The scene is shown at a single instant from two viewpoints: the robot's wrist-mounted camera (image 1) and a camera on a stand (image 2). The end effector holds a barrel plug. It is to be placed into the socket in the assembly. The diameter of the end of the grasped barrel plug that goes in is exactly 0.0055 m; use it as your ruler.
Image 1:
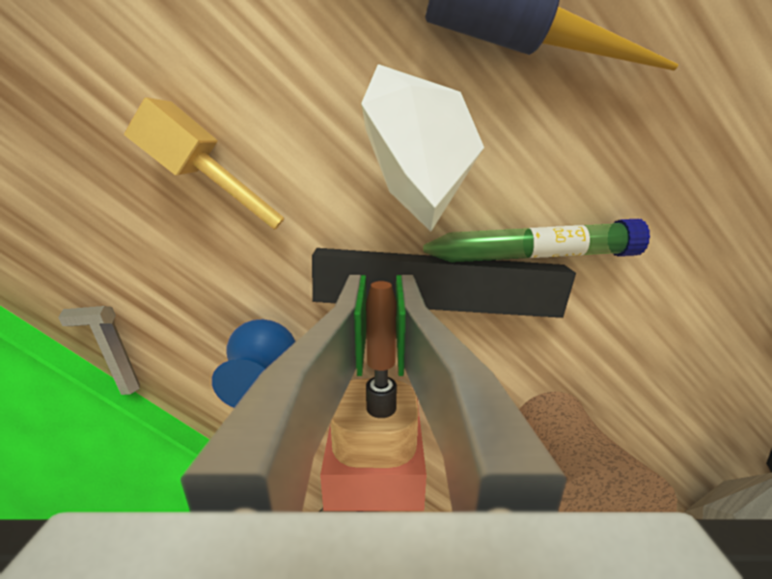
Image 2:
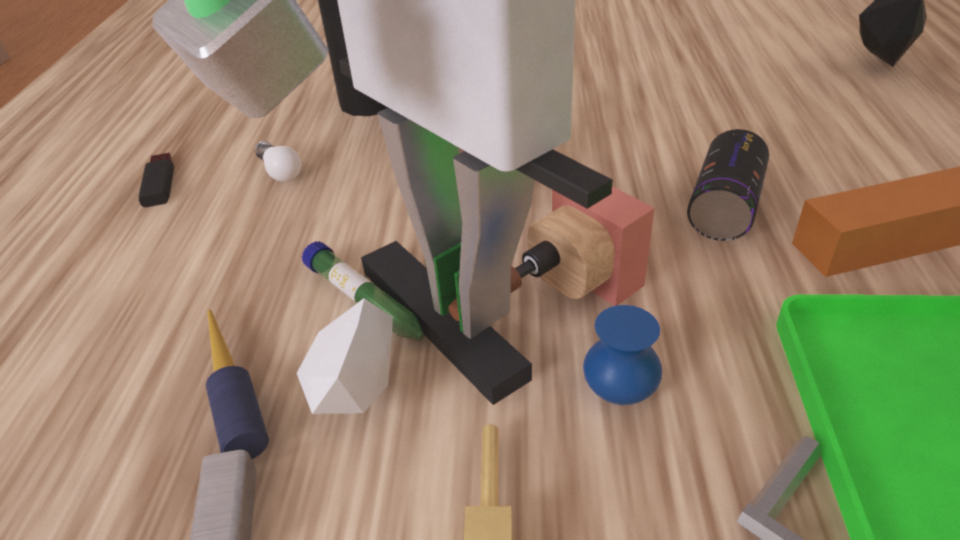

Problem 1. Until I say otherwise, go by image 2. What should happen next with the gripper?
It's lined up and straight, so slide it straight in.

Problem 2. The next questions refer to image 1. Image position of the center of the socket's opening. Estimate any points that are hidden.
[381, 384]

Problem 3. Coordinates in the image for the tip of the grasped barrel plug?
[381, 384]

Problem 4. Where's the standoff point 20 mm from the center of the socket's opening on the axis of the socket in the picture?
[381, 342]

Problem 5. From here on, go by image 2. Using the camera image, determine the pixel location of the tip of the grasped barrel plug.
[531, 265]

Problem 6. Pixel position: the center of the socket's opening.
[531, 265]

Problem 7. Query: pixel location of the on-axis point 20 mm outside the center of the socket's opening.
[497, 286]

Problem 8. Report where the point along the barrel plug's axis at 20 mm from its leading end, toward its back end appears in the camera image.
[497, 285]

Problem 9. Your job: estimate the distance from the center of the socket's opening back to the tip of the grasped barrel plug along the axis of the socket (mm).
0.2

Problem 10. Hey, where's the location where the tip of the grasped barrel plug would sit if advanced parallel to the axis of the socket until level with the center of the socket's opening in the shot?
[531, 264]

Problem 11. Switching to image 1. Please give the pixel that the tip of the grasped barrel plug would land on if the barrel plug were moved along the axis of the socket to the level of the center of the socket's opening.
[381, 384]

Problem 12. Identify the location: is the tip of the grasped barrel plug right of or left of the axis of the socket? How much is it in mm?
0.1 mm left
